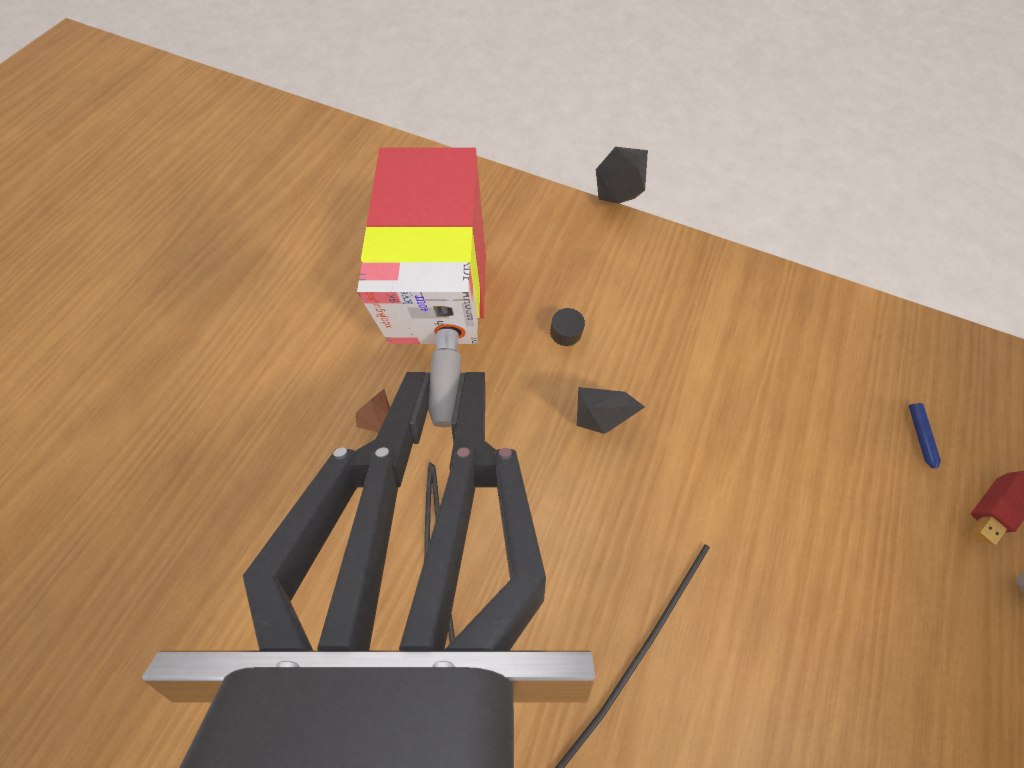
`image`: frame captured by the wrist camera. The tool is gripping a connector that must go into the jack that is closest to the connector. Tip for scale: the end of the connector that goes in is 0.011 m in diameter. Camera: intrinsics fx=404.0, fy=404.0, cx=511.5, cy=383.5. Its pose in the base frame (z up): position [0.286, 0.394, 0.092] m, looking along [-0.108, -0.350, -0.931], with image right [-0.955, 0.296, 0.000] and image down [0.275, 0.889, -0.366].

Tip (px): [447, 331]
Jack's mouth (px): [450, 332]
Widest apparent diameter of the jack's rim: 23 px
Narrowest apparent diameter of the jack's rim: 11 px
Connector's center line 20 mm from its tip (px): [446, 367]
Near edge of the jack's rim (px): [450, 326]
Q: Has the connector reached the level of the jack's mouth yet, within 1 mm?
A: Yes
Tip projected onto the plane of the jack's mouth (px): [447, 331]
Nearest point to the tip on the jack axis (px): [449, 332]
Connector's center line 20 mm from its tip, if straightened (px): [445, 367]
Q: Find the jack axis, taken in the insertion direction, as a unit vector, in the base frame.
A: [-0.30, -0.96, 0.00]
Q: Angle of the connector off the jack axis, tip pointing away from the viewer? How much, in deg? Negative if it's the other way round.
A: 2
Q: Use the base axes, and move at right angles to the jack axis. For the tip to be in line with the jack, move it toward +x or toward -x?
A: -x
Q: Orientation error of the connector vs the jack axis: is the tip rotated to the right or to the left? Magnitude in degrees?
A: 1° left
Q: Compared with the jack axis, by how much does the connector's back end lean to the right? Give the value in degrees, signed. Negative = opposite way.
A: 1
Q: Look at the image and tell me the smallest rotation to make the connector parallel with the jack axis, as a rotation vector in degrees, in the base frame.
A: [-2, 0, -1]
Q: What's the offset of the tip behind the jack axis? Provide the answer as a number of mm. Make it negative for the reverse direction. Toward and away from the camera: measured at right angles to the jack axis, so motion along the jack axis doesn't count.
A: -0.8
